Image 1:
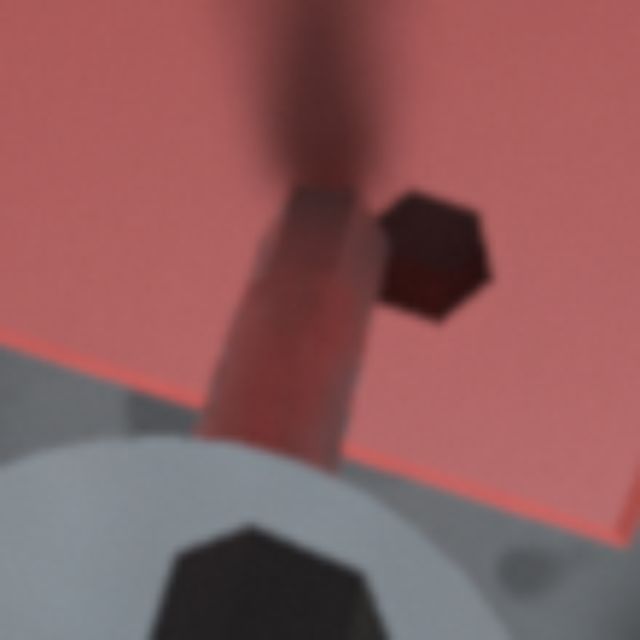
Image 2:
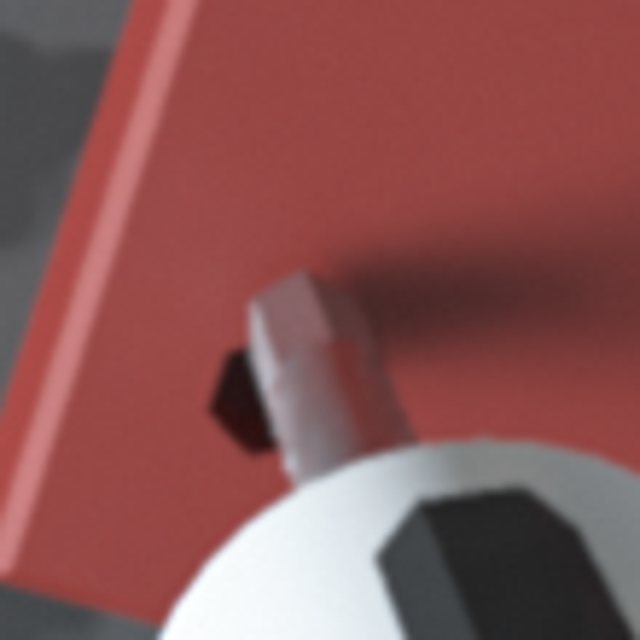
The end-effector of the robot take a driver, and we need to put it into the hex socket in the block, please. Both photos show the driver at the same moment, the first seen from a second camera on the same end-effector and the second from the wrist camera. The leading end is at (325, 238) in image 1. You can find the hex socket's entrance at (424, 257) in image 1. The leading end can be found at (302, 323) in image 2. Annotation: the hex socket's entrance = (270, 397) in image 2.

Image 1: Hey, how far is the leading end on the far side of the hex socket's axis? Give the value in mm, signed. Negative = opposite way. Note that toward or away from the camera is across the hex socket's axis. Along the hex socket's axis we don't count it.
-0.3
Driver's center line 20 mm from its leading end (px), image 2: (365, 487)
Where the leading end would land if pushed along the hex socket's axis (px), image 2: (298, 313)
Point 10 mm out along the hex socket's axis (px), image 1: (405, 352)

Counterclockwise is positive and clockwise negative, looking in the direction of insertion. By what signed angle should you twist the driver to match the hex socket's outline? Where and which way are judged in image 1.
-17°

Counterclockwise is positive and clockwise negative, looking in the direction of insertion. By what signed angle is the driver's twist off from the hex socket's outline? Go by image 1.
+17°
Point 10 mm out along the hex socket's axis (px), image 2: (297, 477)
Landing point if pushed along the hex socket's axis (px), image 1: (329, 226)
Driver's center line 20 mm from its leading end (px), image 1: (268, 442)
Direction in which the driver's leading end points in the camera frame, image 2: [-0.03, -0.26, 0.97]

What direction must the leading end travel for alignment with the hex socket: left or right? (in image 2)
Left

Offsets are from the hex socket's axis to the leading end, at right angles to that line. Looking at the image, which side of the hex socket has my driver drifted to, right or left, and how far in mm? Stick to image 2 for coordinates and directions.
Right, 2.2 mm

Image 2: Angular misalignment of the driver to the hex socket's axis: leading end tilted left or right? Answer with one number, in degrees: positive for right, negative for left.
0
